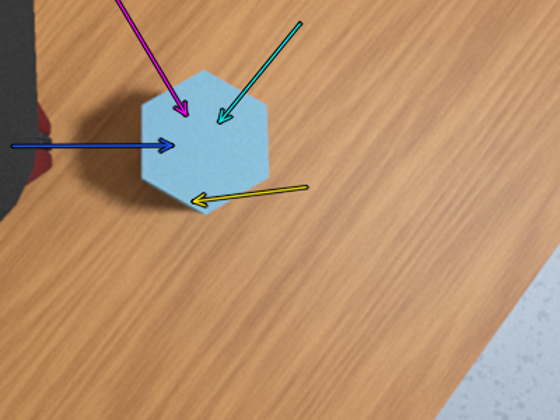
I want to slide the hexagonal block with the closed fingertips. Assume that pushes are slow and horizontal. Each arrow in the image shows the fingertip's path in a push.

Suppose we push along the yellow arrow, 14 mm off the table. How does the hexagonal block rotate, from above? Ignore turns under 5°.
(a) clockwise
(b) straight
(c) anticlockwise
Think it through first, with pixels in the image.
The push goes from (306, 187) to (193, 201).
In the image, it goes mostly left.
The center of mass is at (199, 147).
The push's line passes below the center of mass.
Pushing left, below the center of mass, turns it clockwise.
Answer: a
